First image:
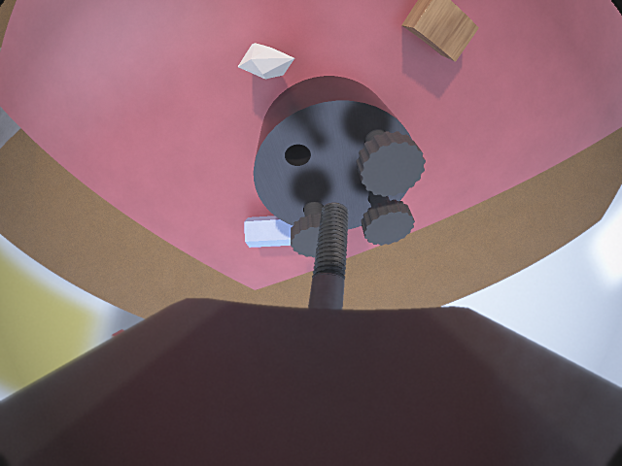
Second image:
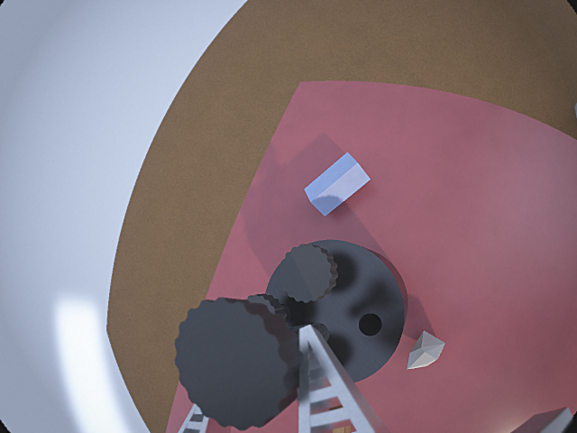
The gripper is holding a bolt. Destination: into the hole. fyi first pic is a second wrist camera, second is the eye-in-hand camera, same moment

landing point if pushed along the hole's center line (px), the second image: [339, 321]
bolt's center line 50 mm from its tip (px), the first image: [327, 293]

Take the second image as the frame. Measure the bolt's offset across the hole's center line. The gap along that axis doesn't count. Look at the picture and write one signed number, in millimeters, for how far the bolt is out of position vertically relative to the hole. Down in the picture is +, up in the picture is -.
-1.9 mm

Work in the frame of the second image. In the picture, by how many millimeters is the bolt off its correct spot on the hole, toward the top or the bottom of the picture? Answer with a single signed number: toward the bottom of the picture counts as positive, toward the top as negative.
-1.9 mm

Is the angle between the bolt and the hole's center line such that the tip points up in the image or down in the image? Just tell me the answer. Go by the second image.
down

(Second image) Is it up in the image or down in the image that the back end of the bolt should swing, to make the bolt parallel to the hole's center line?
down
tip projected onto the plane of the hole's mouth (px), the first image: [326, 170]
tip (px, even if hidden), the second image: [316, 334]
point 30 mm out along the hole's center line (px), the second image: [359, 336]
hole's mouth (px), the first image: [297, 155]

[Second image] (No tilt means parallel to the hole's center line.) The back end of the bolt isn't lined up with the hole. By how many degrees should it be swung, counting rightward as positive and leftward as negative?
-8.8°
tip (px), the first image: [335, 211]
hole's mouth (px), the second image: [370, 324]
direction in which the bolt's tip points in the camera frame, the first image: [0.14, -0.80, 0.59]
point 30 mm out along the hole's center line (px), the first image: [299, 184]
